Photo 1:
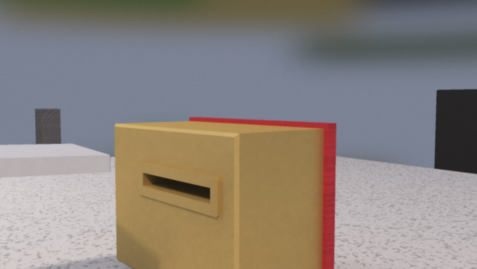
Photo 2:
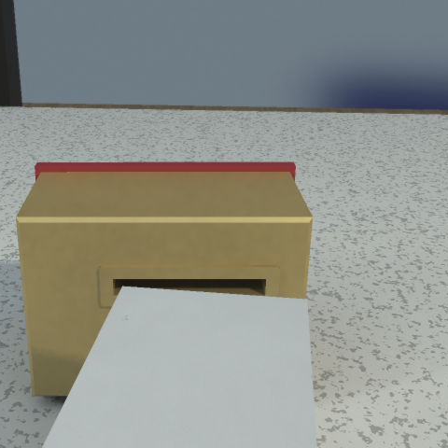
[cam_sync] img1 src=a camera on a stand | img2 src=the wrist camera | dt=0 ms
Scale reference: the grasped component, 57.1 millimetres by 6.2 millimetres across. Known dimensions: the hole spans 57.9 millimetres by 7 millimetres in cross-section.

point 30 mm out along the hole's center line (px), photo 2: (191, 328)
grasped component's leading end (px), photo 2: (212, 301)
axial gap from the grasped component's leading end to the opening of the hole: 43.9 mm
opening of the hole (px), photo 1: (173, 186)
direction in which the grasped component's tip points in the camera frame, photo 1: [0.85, -0.01, 0.53]
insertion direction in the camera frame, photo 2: [0.02, -0.39, 0.92]
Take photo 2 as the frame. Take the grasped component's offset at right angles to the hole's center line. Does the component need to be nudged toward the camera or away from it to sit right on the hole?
Away from it
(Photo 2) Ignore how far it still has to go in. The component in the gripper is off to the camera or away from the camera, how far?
To the camera, 17.8 mm.
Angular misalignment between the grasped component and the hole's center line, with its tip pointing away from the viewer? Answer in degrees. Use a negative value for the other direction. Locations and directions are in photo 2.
2
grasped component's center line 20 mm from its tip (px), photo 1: (36, 157)
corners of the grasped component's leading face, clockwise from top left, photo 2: (122, 285), (307, 298), (305, 317), (123, 303)
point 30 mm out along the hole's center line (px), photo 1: (114, 194)
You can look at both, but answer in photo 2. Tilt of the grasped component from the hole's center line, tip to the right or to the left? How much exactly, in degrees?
9° right
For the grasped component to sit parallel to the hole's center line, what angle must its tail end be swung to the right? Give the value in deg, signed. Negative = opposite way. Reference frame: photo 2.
9
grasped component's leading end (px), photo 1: (89, 156)
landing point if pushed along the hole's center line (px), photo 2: (205, 243)
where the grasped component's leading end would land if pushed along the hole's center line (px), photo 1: (180, 149)
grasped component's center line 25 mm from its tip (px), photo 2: (203, 342)
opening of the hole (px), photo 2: (189, 287)
